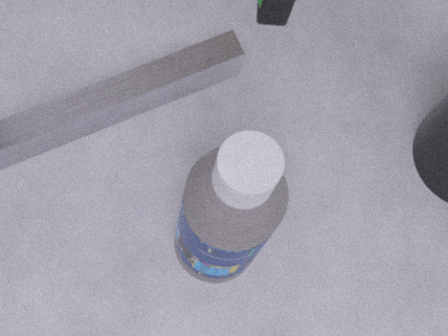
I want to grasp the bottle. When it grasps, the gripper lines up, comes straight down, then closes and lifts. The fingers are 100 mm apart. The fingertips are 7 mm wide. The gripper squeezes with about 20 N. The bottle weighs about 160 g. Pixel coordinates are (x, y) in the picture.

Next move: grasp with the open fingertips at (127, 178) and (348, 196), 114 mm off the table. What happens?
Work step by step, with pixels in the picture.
Way in: clear.
The fingers overlap it by 25 mm from their tips.
Width at the pads: 29 mm
Once gripped, the pads press on it about 30° from head-on.
Weight: about 160 g
Center of mass: (226, 216), 3 mm horizontally from the middle of where it's gripped
The pads can hold that.
Answer: It's held firmly, and lifts cleanly.
